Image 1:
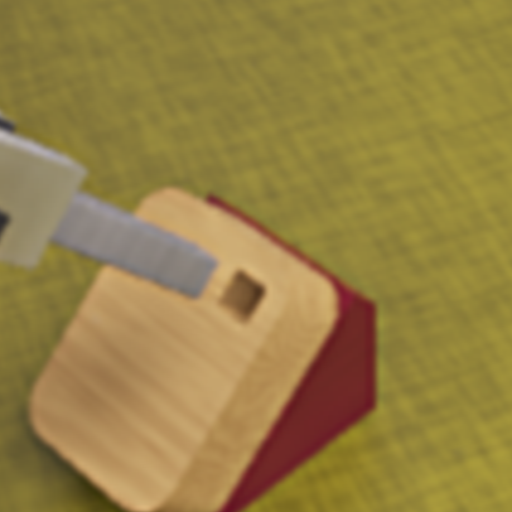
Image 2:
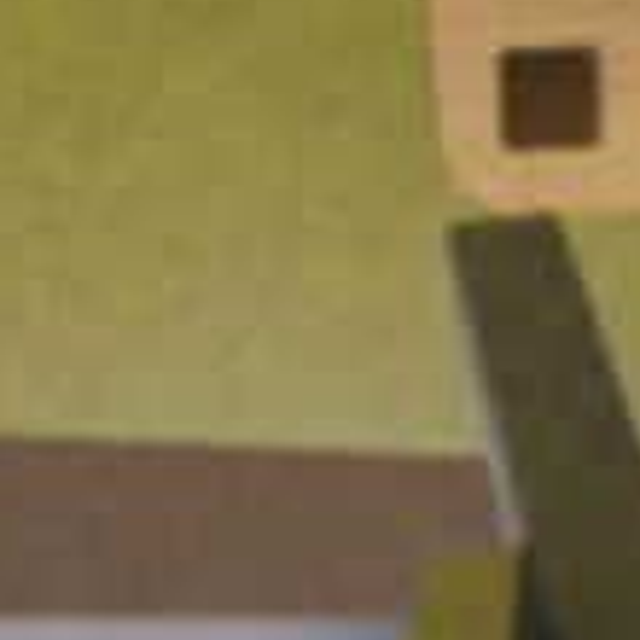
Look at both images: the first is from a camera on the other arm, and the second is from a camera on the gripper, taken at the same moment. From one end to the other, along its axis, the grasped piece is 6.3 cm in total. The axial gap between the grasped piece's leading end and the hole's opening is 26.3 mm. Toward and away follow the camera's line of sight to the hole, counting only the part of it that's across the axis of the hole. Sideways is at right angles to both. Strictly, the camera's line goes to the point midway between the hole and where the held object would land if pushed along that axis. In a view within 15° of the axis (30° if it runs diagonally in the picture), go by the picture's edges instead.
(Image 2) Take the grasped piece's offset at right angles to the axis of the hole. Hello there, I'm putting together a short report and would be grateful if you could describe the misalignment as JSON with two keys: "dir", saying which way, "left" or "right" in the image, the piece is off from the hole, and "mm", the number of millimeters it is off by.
{"dir": "left", "mm": 5.4}
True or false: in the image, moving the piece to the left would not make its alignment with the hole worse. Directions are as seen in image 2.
False
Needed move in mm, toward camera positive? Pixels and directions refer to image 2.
2.4 mm
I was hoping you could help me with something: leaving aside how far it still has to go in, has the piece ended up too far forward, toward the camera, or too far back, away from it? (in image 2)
back
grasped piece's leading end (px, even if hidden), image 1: [195, 271]
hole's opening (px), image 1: [241, 297]
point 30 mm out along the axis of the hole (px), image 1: [160, 266]
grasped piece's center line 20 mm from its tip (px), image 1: [129, 243]
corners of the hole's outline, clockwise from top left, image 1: [237, 267], [268, 289], [244, 327], [214, 305]
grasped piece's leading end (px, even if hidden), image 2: [506, 267]
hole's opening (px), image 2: [551, 99]
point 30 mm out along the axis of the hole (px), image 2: [574, 254]
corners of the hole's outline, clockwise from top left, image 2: [495, 49], [603, 43], [605, 147], [501, 152]
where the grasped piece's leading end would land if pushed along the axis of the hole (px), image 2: [495, 131]
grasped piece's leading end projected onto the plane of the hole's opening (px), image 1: [264, 298]
